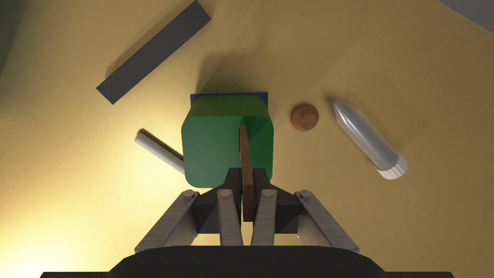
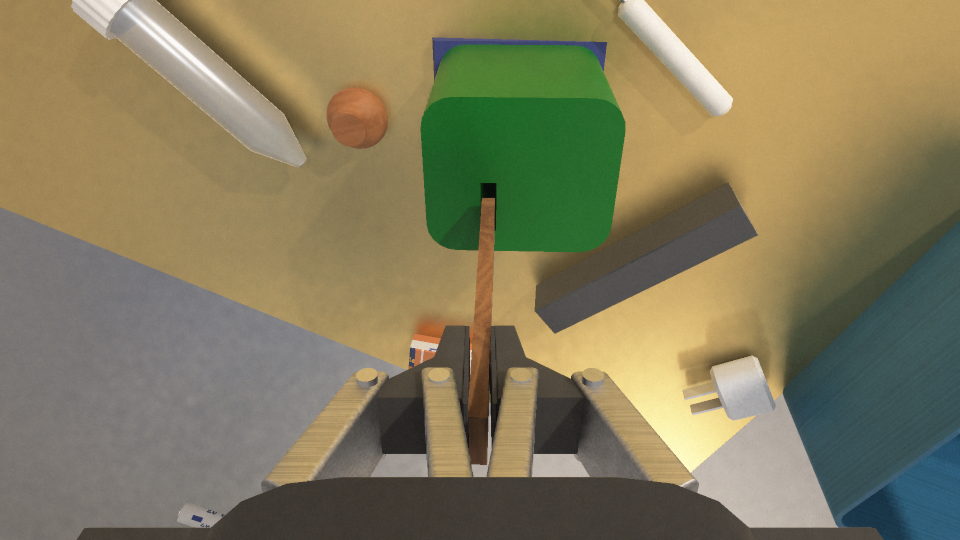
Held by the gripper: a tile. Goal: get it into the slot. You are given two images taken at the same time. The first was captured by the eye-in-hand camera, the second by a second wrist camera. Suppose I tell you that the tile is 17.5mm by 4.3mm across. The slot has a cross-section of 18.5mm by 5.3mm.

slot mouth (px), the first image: [242, 139]
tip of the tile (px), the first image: [242, 137]
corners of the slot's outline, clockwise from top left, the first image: [238, 127], [246, 127], [246, 151], [239, 152]
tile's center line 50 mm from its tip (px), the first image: [245, 166]
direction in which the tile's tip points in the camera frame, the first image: [-0.04, -0.31, 0.95]
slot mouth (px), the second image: [488, 207]
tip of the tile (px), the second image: [488, 219]
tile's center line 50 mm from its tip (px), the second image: [483, 321]
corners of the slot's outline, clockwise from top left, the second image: [480, 182], [496, 183], [495, 230], [480, 230]
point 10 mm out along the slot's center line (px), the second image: [487, 222]
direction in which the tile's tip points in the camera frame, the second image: [0.04, -0.62, 0.78]
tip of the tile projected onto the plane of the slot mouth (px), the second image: [488, 215]
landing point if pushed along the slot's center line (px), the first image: [242, 135]

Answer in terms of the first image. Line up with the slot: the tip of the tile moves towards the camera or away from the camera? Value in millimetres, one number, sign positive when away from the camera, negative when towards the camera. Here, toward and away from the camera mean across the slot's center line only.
3.0

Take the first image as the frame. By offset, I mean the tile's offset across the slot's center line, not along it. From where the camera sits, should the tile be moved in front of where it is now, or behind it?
behind

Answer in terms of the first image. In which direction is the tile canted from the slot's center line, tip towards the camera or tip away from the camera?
away

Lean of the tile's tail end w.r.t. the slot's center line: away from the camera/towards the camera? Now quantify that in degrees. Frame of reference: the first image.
towards, 4°
